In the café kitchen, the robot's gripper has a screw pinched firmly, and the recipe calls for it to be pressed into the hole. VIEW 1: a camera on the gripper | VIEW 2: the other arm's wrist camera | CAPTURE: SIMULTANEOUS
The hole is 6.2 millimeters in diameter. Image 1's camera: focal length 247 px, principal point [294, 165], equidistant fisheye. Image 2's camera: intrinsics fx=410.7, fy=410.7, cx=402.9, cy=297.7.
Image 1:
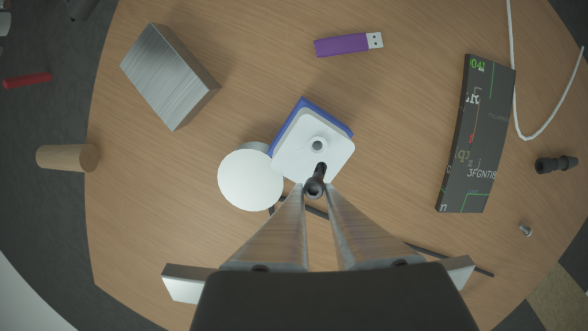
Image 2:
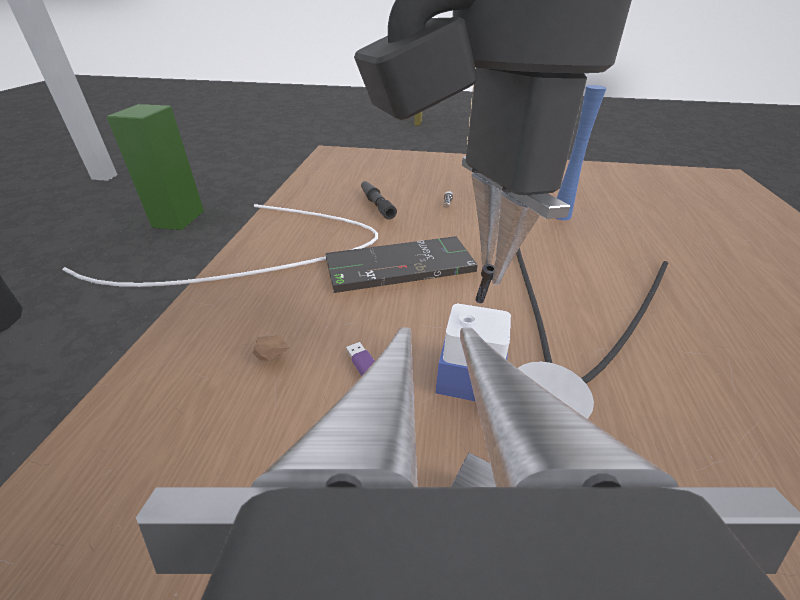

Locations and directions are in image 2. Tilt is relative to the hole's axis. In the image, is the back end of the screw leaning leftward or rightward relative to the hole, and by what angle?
Rightward, 7°

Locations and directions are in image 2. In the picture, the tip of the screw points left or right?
left

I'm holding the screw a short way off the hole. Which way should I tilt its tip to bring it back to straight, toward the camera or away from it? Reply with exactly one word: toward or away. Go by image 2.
toward

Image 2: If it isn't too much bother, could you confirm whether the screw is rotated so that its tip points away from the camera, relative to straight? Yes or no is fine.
Yes

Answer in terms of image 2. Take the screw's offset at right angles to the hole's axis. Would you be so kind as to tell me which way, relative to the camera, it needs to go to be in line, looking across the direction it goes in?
Toward the camera

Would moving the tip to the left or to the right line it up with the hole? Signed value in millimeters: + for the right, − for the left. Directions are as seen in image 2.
-5.5
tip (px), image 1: [321, 166]
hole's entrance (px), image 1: [317, 146]
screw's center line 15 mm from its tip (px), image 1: [317, 178]
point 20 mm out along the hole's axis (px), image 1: [321, 159]
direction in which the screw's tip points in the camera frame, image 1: [0.24, -0.38, 0.90]
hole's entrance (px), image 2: [468, 318]
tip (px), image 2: [479, 300]
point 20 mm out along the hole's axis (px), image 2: [471, 293]
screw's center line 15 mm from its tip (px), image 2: [484, 284]
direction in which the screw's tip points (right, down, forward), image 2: [-0.10, 0.69, 0.72]
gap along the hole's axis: 12.4 mm
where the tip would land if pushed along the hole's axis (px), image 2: [477, 315]
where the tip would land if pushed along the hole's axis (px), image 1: [319, 158]
